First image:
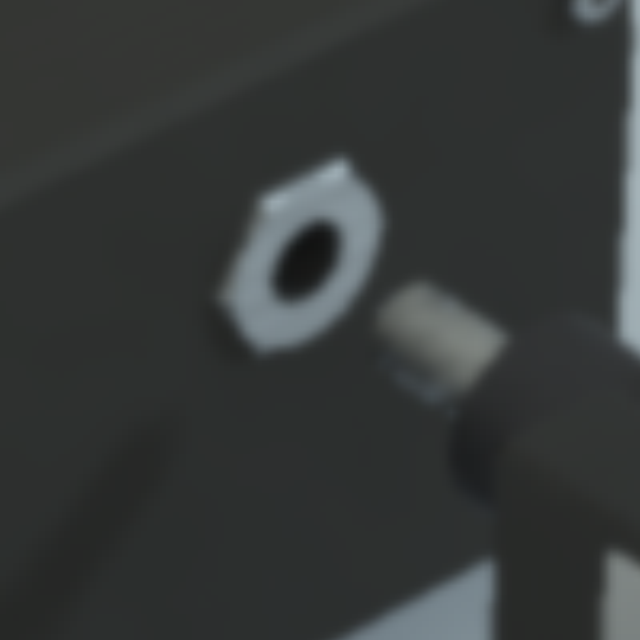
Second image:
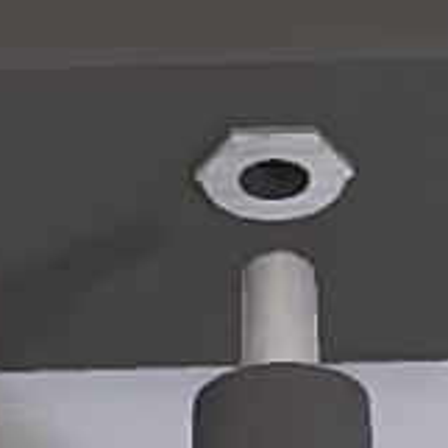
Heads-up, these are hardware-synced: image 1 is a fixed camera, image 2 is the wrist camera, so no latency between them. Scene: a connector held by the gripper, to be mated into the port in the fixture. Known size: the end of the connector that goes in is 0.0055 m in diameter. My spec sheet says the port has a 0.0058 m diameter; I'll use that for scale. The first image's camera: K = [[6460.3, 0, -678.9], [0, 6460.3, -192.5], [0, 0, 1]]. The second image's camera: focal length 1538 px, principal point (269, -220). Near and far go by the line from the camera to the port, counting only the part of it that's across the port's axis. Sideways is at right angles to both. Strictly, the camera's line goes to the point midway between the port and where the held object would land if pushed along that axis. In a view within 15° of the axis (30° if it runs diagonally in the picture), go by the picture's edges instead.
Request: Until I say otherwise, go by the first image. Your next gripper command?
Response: It's lined up and straight, so slide it straight in.
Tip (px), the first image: (396, 320)
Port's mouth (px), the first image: (306, 261)
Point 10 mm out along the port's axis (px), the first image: (424, 341)
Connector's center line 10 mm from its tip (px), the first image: (517, 402)
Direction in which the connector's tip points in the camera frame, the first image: [-0.57, -0.41, 0.72]
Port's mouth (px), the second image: (274, 179)
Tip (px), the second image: (277, 264)
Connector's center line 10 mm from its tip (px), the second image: (281, 392)
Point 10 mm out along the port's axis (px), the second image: (277, 295)
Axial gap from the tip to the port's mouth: 7.5 mm
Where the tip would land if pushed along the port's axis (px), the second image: (275, 179)
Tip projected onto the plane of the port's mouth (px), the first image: (307, 260)
